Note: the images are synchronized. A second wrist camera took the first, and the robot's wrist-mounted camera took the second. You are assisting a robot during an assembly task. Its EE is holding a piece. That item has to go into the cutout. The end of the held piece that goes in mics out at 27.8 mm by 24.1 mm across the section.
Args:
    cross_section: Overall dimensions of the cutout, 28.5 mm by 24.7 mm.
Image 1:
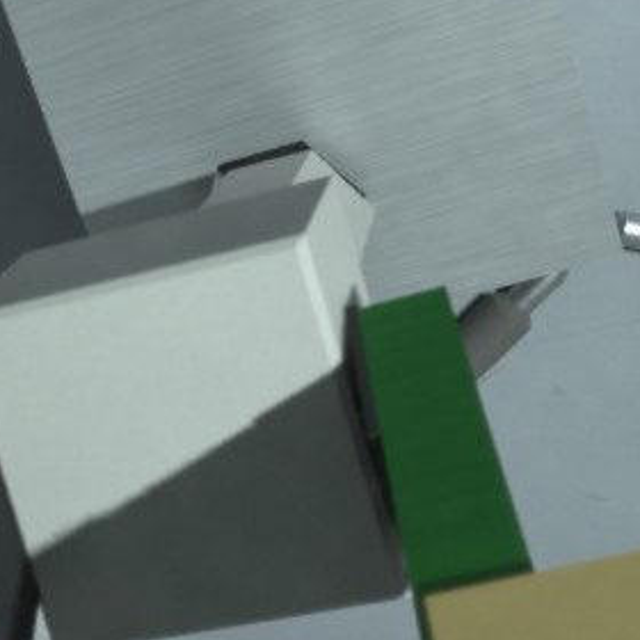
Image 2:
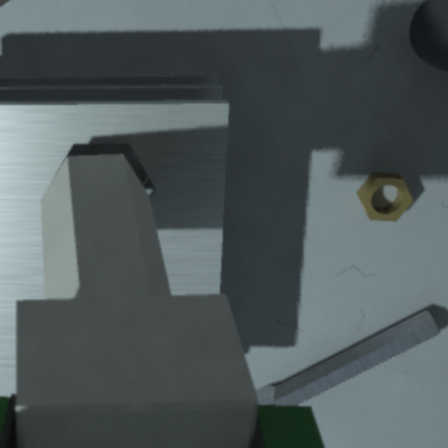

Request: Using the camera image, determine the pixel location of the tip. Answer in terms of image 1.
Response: [291, 230]

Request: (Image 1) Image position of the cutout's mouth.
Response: [281, 218]

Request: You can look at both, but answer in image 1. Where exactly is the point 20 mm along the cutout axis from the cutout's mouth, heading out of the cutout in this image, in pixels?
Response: [286, 267]

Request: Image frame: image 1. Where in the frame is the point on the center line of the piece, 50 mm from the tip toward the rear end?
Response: [247, 313]

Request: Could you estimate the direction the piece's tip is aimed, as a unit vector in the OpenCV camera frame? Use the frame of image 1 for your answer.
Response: [0.29, -0.19, 0.94]

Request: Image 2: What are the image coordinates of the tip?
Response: [94, 197]

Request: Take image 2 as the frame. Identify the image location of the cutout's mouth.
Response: [101, 189]

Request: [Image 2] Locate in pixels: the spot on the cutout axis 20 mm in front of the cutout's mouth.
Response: [98, 212]

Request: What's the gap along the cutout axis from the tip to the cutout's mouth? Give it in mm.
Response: 7 mm

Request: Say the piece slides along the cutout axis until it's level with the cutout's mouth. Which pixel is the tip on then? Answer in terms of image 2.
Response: [95, 190]

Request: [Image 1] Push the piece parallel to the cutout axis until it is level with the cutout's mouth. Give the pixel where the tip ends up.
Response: [289, 215]

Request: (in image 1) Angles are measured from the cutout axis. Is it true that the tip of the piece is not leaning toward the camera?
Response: Yes

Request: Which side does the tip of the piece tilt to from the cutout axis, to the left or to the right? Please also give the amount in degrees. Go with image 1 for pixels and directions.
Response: right, 8°

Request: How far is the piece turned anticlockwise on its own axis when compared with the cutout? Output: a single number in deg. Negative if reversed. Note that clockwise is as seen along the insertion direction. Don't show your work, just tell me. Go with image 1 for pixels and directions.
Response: 0

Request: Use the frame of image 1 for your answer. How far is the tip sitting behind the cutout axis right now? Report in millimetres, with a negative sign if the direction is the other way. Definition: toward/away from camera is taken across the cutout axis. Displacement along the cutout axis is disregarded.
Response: -1

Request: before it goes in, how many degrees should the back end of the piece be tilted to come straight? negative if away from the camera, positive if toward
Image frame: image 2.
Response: +11°

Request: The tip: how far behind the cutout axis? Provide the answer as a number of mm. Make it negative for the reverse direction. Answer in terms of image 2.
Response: 0
